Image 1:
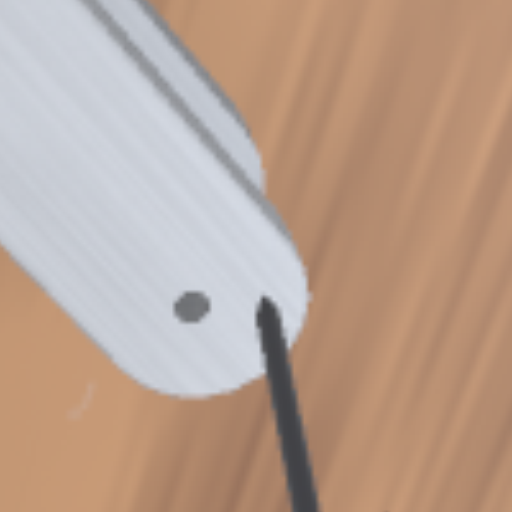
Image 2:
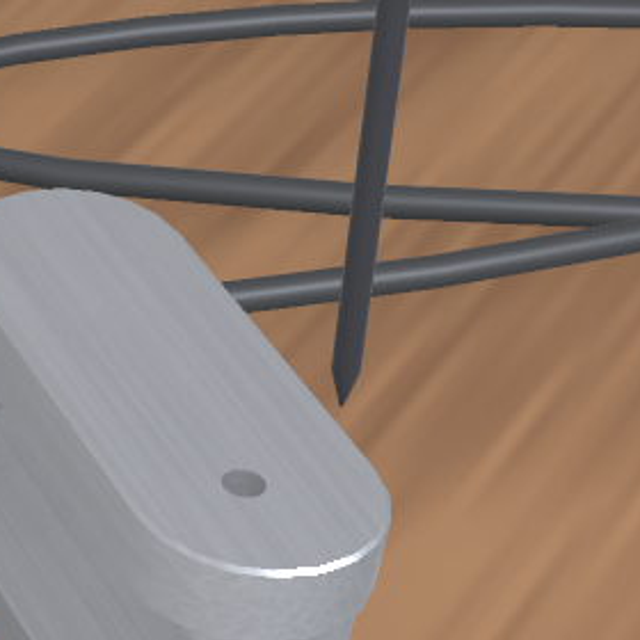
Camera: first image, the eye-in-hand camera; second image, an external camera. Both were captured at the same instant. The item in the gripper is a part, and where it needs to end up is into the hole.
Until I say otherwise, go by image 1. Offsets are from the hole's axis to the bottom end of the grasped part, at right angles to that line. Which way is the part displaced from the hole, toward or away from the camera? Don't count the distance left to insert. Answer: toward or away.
toward
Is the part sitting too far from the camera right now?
No
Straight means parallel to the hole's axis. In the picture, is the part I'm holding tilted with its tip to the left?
No
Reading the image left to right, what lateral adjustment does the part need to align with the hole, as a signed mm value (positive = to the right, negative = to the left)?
-7 mm
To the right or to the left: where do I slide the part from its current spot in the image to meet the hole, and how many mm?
To the left, 7 mm
